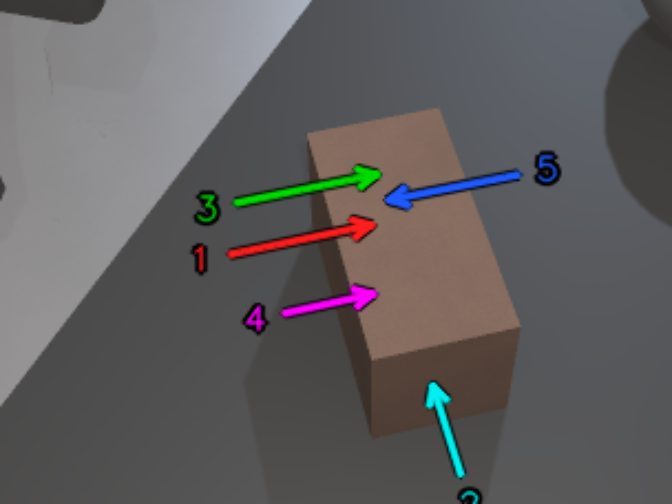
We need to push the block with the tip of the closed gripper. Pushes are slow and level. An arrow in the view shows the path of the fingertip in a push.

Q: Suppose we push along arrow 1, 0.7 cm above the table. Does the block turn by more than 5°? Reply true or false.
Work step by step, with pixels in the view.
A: The push goes from [231, 254] to [371, 224].
In the view, it goes mostly right.
The center of mass is at [406, 269]. Projected to the push's height, it's at [405, 299].
The push's line passes above the center of mass.
Pushing right, above the center of mass, turns it clockwise.
Answer: true
